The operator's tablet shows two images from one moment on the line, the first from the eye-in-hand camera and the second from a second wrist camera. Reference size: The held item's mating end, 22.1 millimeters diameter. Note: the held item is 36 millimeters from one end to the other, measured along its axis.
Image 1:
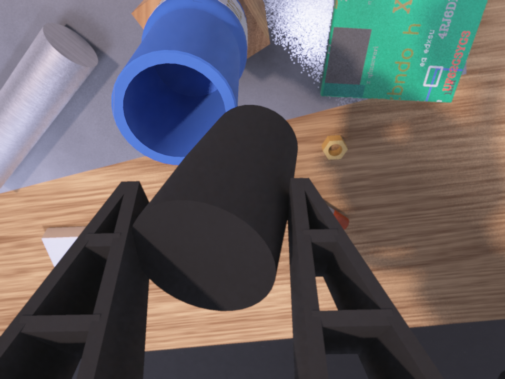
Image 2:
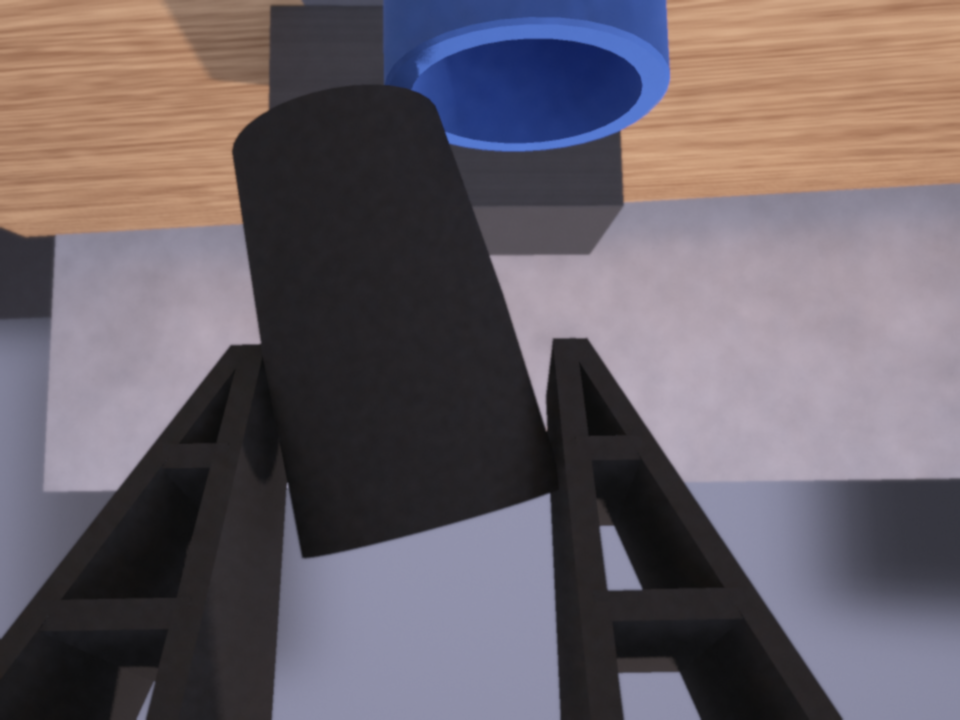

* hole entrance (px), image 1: (174, 113)
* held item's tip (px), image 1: (254, 145)
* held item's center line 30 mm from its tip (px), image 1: (213, 235)
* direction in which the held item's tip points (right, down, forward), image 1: [0.23, -0.58, 0.78]
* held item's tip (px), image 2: (338, 139)
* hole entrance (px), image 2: (525, 98)
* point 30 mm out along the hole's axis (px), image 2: (533, 396)
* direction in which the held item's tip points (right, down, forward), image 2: [-0.26, -0.96, 0.13]
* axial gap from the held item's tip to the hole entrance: 6.1 mm
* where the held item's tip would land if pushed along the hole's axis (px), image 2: (338, 77)
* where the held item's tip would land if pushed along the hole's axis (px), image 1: (254, 132)
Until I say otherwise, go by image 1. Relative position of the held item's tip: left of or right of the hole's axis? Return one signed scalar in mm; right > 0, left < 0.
18.6
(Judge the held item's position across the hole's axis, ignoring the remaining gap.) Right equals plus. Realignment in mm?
-18.6 mm
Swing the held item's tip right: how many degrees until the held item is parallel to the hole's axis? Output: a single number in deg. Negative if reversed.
-14
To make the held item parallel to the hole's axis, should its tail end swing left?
no
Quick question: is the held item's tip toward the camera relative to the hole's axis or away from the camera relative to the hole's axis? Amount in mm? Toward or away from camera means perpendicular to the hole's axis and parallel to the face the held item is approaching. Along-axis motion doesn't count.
away, 1.6 mm
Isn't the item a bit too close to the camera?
No
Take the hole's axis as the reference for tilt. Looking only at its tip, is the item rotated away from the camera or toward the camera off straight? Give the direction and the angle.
Toward the camera, 3°
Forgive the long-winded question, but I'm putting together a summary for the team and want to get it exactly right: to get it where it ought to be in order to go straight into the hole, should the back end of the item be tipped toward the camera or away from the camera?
Toward
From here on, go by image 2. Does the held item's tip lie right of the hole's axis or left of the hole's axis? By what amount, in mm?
left, 18.2 mm
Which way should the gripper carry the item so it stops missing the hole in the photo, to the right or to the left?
It should carry it to the right.
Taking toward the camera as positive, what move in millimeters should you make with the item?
-4.1 mm
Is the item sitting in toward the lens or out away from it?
in
